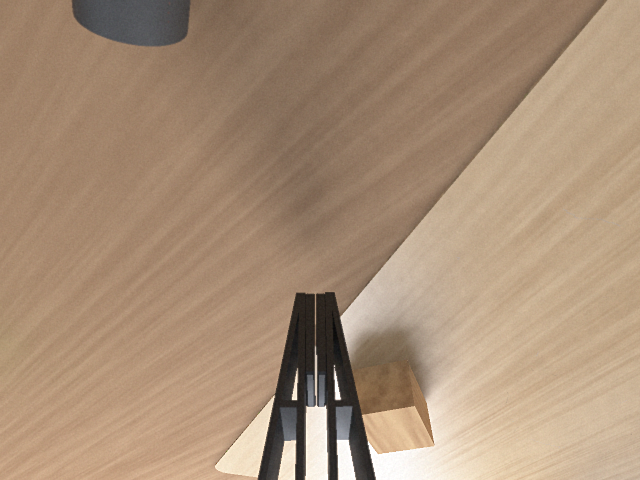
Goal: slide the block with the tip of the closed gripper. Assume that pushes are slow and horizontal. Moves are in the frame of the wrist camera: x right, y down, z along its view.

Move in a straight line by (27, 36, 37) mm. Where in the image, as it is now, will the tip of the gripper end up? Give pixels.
(397, 400)

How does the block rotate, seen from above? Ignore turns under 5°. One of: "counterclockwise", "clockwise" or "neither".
clockwise
